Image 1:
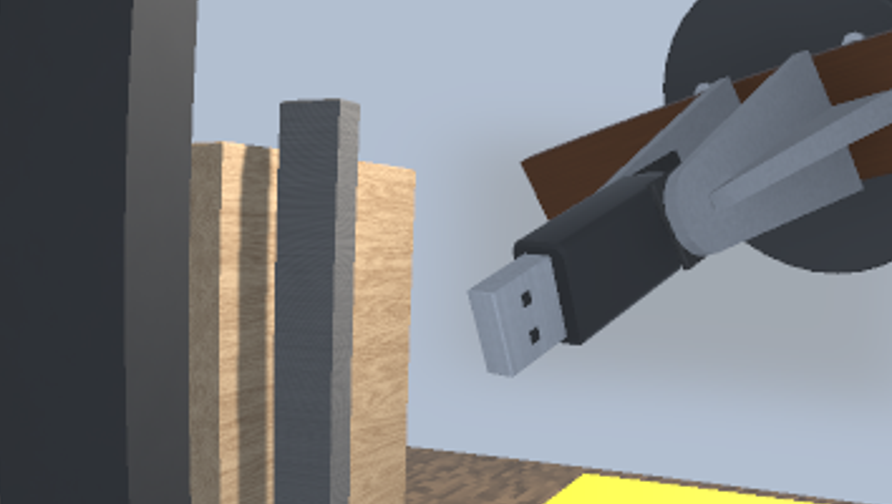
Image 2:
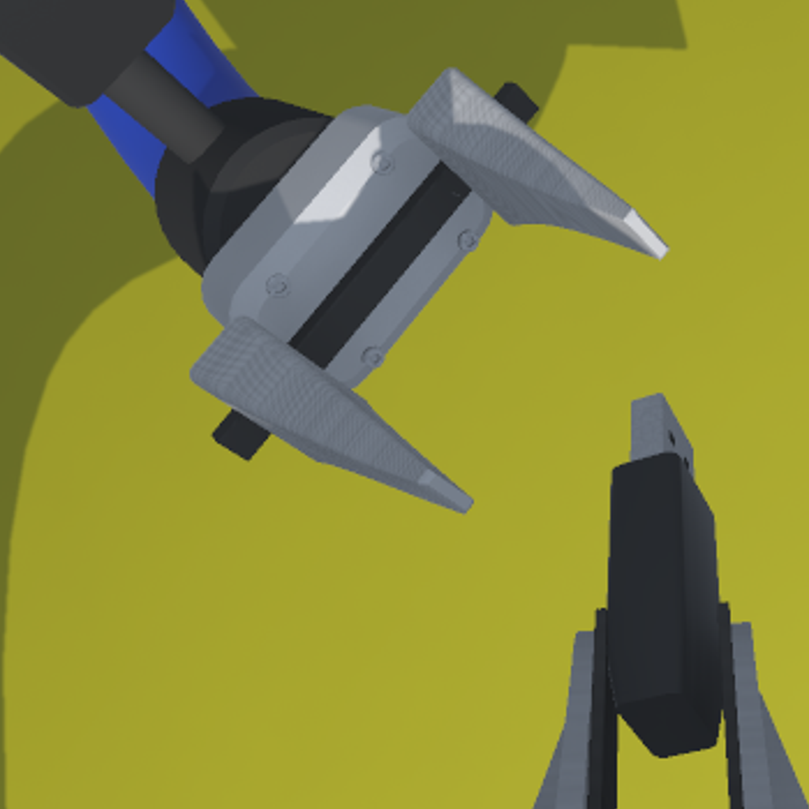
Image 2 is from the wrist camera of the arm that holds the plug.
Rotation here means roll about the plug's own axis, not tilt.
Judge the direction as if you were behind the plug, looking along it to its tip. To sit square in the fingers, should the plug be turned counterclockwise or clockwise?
Clockwise

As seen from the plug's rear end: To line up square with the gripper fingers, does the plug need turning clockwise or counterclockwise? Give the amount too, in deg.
18° clockwise

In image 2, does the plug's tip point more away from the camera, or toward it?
Away

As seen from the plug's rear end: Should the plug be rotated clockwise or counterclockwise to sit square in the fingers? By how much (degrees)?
18° clockwise
